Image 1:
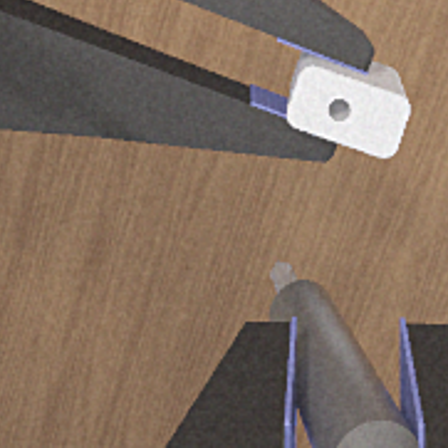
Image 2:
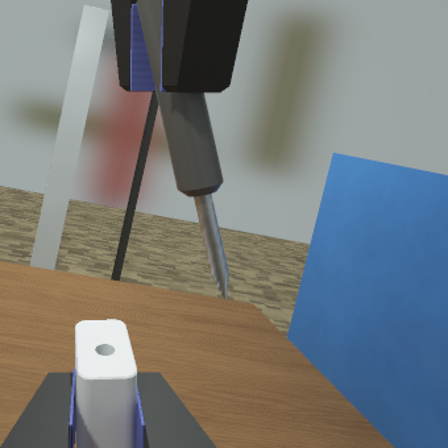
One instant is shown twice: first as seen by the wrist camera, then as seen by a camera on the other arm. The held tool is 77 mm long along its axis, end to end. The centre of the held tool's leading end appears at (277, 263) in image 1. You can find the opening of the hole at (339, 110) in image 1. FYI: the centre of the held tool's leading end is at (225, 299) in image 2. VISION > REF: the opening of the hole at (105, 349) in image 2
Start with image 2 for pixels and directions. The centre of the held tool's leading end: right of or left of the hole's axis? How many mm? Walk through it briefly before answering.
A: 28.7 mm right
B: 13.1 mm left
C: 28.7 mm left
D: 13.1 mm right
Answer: Tip at (225, 299), hole at (105, 349)
Gap along the axis ≈ 14.1 mm
Pushed straight in, it lands at (223, 354)
Its miss has a component of 118.6 px right
Scale that way ≈ 4.13 px/mm
Offset = 118.6 / 4.13 = 28.7 mm
Answer: A
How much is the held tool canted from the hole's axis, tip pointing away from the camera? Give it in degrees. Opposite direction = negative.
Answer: -5
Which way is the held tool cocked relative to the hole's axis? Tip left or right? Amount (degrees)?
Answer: Right, 14 degrees
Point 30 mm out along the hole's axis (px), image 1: (342, 158)
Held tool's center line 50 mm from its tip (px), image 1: (329, 374)
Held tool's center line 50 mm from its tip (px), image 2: (180, 97)
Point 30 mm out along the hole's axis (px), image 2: (106, 232)
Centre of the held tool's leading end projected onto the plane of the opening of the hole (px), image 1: (280, 232)
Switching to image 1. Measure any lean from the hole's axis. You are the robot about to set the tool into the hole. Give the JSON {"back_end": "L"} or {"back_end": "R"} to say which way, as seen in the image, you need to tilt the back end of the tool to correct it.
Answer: {"back_end": "L"}
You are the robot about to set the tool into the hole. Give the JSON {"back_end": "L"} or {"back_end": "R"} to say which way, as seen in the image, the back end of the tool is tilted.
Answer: {"back_end": "R"}
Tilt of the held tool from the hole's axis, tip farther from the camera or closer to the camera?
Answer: Farther
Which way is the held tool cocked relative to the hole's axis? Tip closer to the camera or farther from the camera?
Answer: Farther
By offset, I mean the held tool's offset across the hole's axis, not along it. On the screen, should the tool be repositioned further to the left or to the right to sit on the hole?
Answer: It should be repositioned further to the right.
